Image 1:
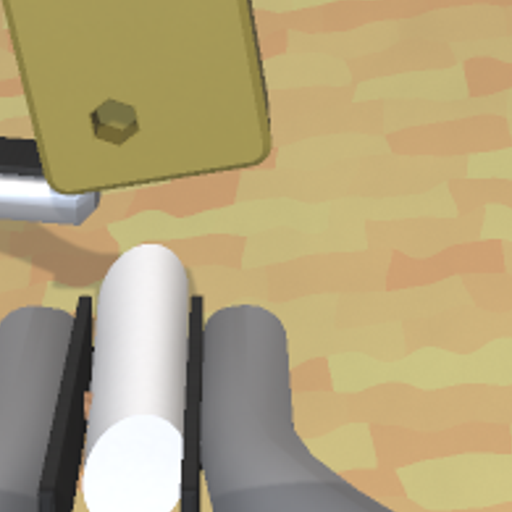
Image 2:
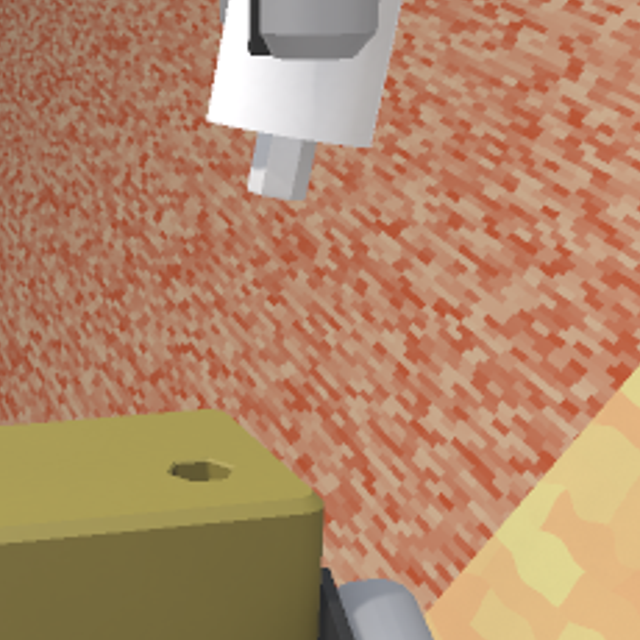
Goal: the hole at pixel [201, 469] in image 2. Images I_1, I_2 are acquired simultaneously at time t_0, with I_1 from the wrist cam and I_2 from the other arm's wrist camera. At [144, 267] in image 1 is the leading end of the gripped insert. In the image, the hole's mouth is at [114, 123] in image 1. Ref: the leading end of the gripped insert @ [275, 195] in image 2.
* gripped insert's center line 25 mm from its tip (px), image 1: [136, 446]
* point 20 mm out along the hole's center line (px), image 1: [99, 195]
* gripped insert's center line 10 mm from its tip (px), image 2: [299, 76]
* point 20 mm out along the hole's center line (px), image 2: [205, 242]
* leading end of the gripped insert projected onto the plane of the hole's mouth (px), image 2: [267, 450]
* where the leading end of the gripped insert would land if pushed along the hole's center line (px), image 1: [155, 176]
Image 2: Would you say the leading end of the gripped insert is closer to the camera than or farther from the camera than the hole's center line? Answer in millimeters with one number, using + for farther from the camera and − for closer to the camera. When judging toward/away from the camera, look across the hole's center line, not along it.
+6
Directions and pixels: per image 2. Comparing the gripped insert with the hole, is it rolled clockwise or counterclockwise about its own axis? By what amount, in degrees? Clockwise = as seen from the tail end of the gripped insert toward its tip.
clockwise, 22°
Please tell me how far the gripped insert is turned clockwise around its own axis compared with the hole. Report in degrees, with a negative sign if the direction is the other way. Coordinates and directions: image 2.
+22
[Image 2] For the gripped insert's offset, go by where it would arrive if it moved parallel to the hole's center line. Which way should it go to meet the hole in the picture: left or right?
Left
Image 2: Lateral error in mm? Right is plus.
6 mm
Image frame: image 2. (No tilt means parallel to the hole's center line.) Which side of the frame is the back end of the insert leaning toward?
Right
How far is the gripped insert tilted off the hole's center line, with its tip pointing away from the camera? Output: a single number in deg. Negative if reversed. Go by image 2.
-3
